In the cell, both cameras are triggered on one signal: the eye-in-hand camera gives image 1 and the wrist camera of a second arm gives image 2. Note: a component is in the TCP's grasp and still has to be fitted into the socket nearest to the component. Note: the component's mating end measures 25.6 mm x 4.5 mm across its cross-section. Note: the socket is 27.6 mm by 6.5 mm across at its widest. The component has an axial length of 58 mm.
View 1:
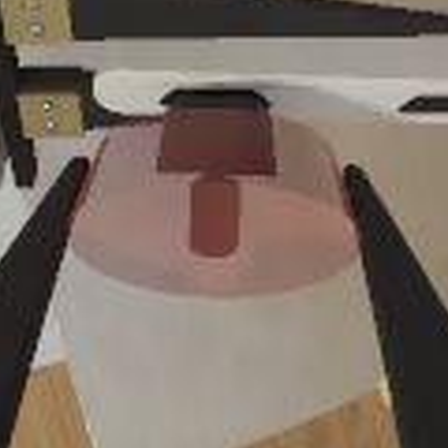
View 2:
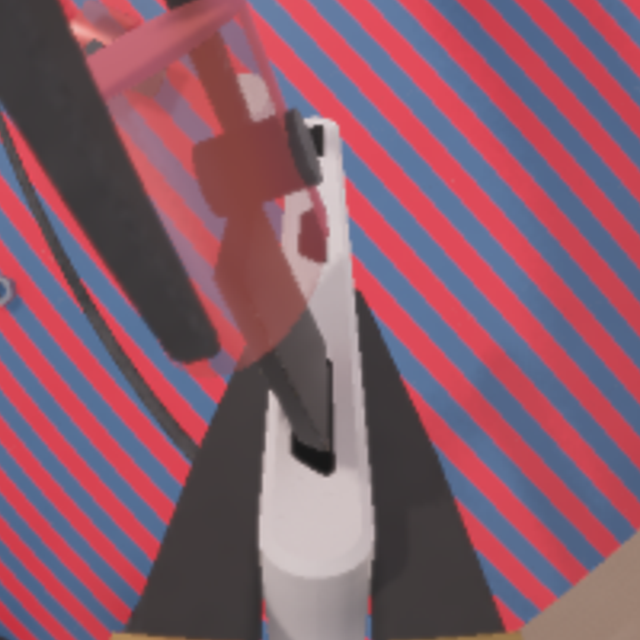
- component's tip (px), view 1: (218, 105)
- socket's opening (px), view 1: (215, 98)
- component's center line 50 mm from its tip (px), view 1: (214, 218)
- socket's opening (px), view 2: (312, 411)
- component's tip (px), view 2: (314, 399)
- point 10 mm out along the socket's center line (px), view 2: (312, 360)
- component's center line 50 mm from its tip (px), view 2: (173, 102)
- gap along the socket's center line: 1.9 mm
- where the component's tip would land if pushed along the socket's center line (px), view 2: (314, 408)
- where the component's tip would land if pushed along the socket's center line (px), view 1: (218, 99)
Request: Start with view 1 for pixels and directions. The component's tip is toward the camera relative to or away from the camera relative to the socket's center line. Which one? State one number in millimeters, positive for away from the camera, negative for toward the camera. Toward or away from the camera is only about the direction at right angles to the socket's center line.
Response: 0.3
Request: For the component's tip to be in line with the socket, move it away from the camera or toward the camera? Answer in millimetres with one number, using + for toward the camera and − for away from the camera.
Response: 0.3
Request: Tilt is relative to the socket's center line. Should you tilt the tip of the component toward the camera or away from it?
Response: toward
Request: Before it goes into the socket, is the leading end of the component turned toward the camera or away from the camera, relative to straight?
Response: away
